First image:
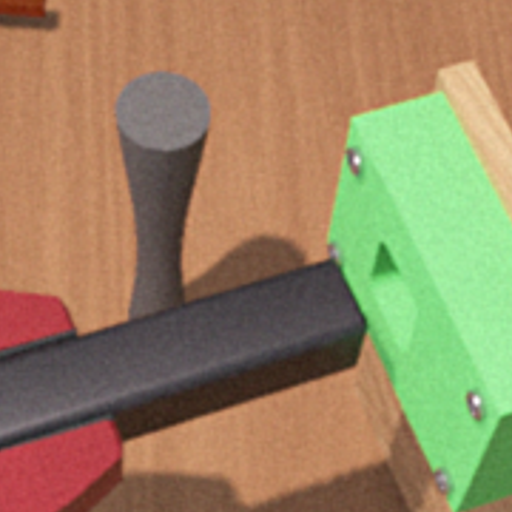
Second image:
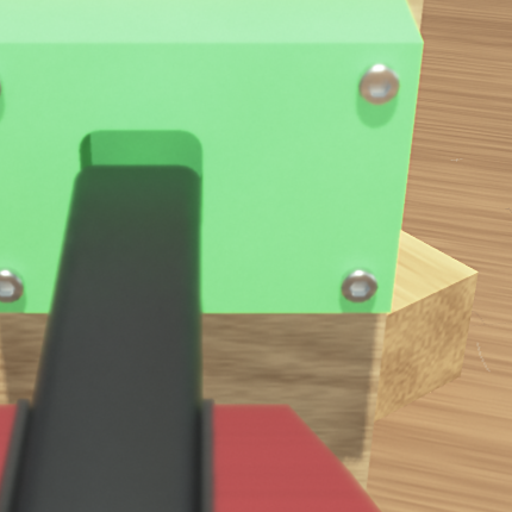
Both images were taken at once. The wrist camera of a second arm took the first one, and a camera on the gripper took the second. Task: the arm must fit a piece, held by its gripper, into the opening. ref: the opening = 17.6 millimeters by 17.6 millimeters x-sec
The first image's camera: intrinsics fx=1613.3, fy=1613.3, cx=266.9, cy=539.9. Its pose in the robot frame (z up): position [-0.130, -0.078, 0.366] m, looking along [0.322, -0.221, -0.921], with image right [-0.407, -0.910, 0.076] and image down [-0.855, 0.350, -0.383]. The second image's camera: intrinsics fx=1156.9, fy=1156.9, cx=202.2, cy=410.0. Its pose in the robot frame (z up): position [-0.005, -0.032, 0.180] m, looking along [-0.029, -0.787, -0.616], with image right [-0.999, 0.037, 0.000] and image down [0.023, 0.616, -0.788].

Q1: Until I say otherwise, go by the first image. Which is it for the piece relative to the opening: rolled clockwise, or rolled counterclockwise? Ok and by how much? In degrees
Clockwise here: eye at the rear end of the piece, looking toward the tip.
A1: 0°
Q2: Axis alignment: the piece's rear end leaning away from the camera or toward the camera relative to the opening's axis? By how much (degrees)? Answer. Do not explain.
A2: 0°
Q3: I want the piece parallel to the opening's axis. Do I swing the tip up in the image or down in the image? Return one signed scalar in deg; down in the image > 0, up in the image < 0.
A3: 0
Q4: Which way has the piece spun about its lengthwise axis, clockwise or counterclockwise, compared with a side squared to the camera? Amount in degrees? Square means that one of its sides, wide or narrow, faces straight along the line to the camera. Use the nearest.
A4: 27° counterclockwise
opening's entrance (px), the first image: (393, 297)
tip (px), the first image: (348, 311)
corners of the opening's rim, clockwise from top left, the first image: (381, 234), (419, 311), (404, 358), (368, 284)
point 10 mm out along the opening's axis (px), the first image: (345, 312)
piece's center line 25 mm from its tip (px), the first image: (225, 350)
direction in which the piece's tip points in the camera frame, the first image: [0.92, -0.32, 0.21]
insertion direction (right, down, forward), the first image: [0.92, -0.32, 0.21]
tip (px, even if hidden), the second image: (139, 218)
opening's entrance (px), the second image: (142, 186)
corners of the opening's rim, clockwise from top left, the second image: (77, 129), (202, 129), (202, 240), (85, 240)
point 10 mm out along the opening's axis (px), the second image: (139, 220)
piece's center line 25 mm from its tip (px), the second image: (130, 318)
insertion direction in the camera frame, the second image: [0.00, -0.62, 0.79]
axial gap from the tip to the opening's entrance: 9 mm
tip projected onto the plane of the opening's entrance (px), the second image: (142, 187)
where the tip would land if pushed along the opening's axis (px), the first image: (393, 297)
